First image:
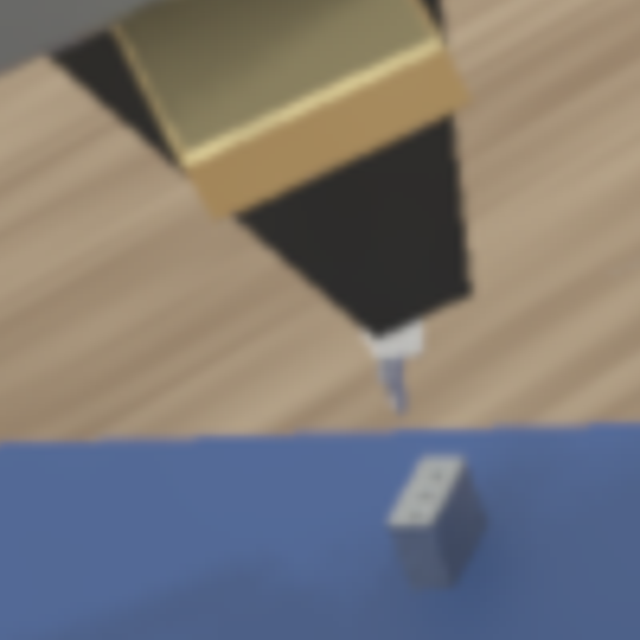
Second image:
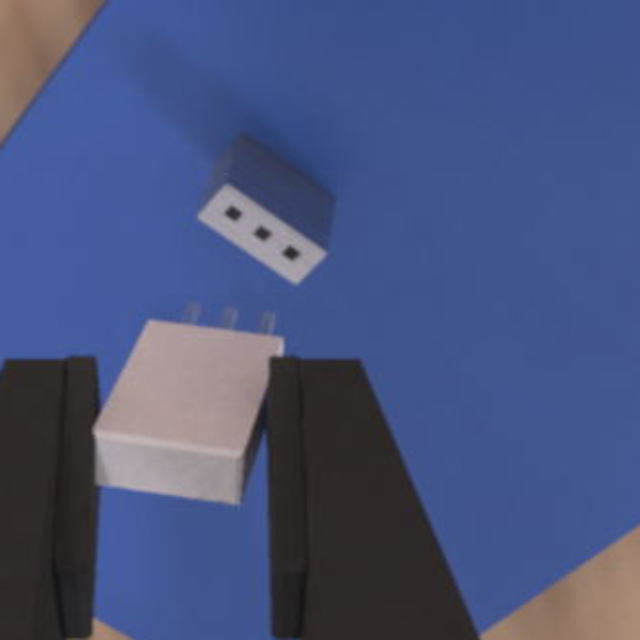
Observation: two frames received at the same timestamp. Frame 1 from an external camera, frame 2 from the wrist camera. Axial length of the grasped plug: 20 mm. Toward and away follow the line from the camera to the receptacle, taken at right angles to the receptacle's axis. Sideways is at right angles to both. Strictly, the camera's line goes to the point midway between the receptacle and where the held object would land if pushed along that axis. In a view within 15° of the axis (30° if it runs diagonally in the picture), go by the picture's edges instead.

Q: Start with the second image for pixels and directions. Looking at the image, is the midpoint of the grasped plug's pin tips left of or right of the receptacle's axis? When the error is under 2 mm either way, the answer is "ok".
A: ok

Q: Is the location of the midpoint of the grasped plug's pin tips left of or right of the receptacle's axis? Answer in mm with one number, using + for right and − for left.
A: -0.7

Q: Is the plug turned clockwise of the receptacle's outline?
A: No.

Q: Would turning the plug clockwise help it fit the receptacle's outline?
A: Yes.

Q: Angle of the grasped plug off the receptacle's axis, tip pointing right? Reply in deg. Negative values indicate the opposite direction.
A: 4

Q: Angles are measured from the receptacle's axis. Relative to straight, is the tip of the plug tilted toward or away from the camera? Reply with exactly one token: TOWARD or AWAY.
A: AWAY

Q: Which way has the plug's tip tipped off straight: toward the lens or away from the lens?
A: Away from the lens, by 12°.
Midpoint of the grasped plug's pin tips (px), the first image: (392,396)
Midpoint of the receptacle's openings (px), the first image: (426,491)
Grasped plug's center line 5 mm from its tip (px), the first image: (387,342)
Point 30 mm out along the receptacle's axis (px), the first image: (313,187)
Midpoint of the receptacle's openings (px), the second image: (262,235)
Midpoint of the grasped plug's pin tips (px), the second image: (231,312)
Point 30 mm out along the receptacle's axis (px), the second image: (186,541)
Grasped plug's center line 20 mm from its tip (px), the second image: (167,466)
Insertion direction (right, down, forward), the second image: [0.17, -0.70, 0.69]
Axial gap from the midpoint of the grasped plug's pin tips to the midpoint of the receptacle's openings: 9.1 mm
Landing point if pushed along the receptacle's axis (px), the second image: (252,232)
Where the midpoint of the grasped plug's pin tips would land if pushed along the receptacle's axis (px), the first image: (425,486)
